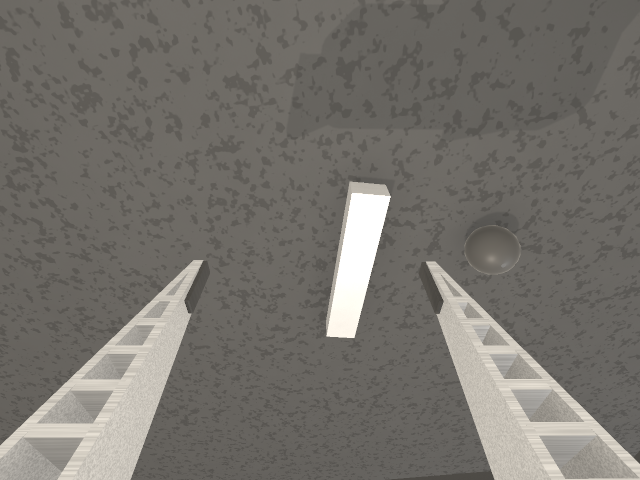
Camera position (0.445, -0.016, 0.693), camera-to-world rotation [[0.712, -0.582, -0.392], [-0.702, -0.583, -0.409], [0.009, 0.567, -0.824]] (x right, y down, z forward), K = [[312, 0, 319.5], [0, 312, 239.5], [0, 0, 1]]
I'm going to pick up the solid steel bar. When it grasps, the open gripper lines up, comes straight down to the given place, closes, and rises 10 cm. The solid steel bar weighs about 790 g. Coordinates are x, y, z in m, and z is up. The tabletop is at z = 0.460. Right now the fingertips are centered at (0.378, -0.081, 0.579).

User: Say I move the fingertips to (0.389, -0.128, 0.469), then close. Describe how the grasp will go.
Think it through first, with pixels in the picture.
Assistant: Open fingertips: (304, 203) and (426, 204)
Their height above the table: 0.009 m
Way in: clear.
The fingers overlap it by 0.011 m from their tips.
Width at the pads: 0.029 m
Once gripped, the pads press on it about 5° from head-on.
Weight: about 790 g
Center of mass: (352, 270), 0.069 m horizontally from the middle of where it's gripped
That's more twist than the pads can resist.
Answer: It swings in the fingers, since they grip too far from its center of mass.

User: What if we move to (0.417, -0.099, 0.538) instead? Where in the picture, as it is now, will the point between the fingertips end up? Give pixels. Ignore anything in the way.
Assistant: (387, 197)

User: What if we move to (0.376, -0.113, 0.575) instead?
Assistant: (354, 295)

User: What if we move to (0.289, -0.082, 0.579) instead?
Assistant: (208, 351)

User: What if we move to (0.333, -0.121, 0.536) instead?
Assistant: (310, 294)
